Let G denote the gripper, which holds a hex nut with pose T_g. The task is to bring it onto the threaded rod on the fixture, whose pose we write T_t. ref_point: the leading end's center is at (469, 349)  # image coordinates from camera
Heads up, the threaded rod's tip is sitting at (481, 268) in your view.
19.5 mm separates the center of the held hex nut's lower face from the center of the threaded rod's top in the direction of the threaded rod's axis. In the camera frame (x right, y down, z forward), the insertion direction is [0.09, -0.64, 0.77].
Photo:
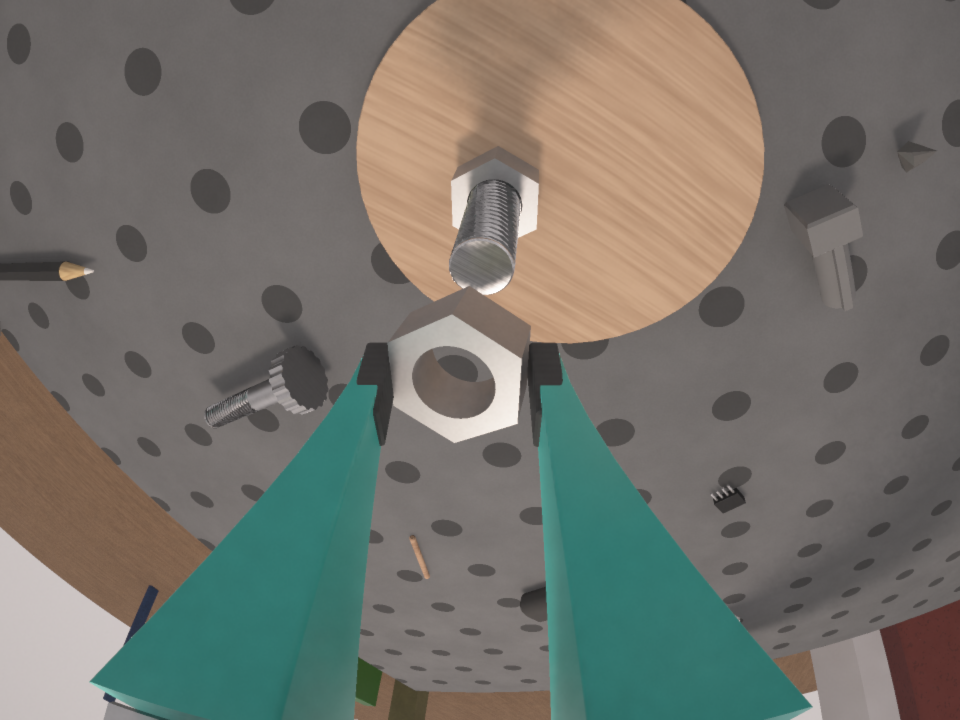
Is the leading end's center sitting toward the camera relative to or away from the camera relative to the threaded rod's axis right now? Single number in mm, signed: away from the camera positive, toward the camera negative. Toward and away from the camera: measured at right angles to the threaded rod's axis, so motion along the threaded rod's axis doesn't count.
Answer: 8.7
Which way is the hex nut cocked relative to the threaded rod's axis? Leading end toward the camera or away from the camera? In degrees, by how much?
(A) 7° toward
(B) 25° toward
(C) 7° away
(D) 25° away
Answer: C
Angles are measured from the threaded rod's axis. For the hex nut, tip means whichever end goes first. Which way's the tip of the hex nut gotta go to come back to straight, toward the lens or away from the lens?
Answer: Toward
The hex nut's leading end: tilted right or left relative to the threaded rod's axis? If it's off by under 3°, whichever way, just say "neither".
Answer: Right
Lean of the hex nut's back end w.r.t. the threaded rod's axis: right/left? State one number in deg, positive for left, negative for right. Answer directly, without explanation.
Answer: 8
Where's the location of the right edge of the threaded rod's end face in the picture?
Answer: (511, 274)
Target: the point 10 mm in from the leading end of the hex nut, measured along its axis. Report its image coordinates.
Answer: (457, 374)
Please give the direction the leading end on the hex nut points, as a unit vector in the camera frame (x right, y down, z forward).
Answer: [0.20, -0.51, 0.84]
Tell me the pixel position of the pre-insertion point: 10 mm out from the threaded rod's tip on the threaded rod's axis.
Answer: (476, 291)
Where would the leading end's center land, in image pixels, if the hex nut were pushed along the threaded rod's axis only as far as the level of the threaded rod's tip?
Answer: (478, 299)
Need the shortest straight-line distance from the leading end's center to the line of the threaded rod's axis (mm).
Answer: 8.8
